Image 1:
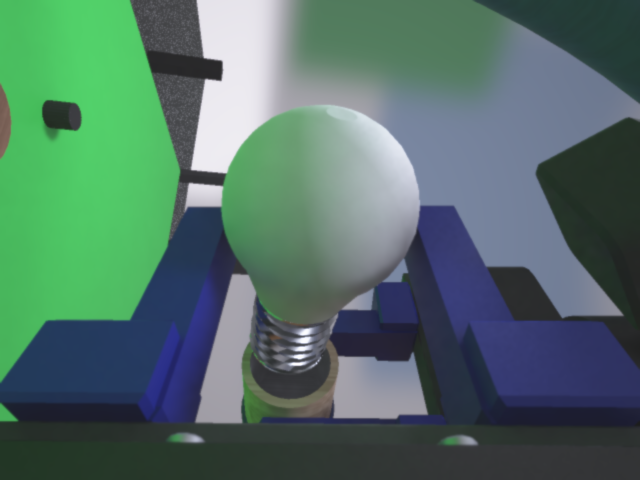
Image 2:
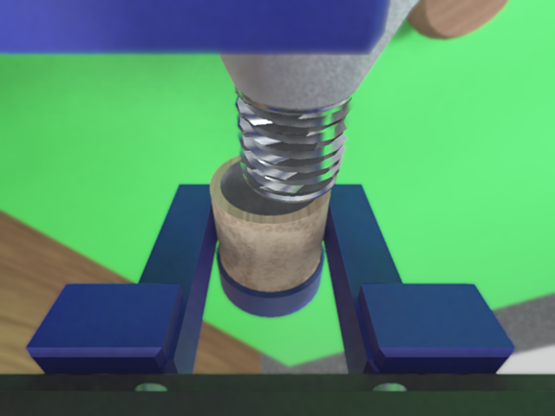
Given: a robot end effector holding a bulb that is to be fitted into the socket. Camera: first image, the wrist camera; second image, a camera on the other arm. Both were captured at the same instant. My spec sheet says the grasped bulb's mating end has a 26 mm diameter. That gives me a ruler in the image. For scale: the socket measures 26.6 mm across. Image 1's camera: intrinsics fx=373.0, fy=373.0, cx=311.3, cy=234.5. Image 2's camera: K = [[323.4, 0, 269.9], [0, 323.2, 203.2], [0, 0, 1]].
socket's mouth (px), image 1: [290, 360]
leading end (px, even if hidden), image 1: [287, 341]
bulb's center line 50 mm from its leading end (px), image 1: [315, 223]
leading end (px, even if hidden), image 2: [290, 169]
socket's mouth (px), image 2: [270, 181]
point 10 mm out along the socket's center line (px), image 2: [270, 148]
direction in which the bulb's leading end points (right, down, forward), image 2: [0.00, 0.67, 0.74]
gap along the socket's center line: 2.8 mm
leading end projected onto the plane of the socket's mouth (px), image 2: [289, 178]
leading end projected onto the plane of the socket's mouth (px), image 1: [287, 347]
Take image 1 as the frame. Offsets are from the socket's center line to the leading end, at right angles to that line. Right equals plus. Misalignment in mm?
-1.4 mm
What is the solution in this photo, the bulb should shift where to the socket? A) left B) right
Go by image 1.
B
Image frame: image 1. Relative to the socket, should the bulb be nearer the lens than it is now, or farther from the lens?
Nearer
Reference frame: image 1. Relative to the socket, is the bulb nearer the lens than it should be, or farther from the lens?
Farther
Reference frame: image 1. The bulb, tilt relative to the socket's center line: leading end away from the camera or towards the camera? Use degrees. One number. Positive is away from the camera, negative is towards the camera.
0
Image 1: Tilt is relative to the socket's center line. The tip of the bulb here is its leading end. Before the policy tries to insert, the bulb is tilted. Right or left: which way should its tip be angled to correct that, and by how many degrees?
Right, 7 degrees
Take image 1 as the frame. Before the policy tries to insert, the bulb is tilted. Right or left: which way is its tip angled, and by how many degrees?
Left, 7 degrees
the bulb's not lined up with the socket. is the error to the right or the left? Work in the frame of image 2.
to the right
